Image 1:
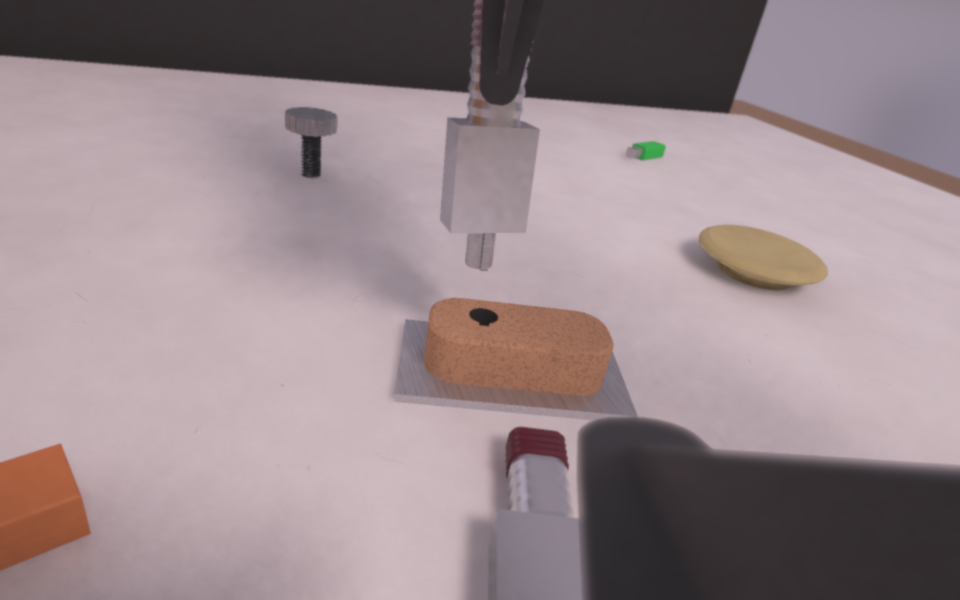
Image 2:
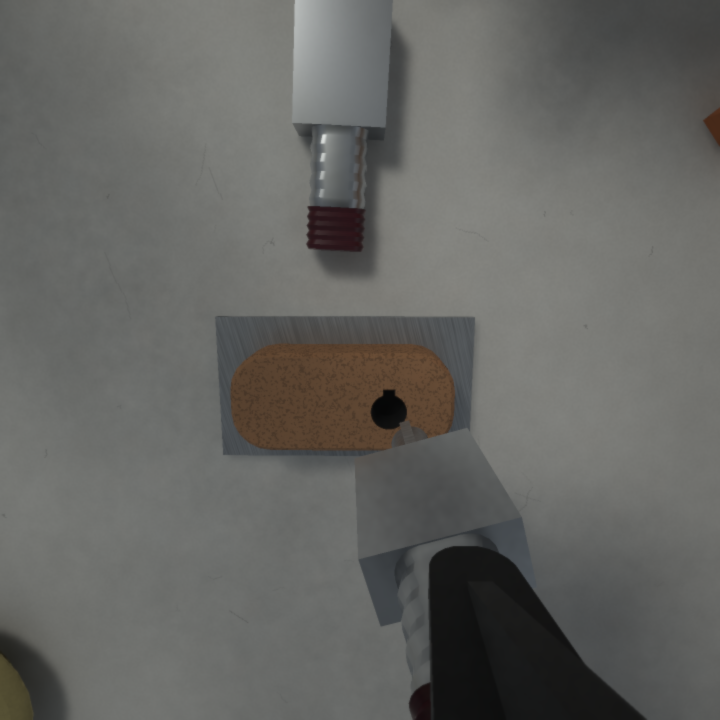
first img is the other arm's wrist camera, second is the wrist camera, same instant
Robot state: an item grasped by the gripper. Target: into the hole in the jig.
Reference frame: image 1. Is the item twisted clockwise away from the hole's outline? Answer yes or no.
No

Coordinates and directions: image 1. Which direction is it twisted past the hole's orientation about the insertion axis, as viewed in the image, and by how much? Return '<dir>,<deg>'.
counterclockwise,16

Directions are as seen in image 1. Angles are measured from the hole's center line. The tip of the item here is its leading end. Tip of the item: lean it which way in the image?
Left

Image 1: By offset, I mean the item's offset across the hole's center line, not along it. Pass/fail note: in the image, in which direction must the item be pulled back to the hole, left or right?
Right

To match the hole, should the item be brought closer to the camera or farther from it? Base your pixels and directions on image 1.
Closer

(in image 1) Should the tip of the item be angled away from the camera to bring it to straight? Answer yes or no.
yes

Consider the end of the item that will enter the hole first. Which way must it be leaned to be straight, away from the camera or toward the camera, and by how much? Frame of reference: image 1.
Away from the camera, 4°

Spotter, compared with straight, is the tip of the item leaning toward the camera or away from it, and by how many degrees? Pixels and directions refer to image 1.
Toward the camera, 4°
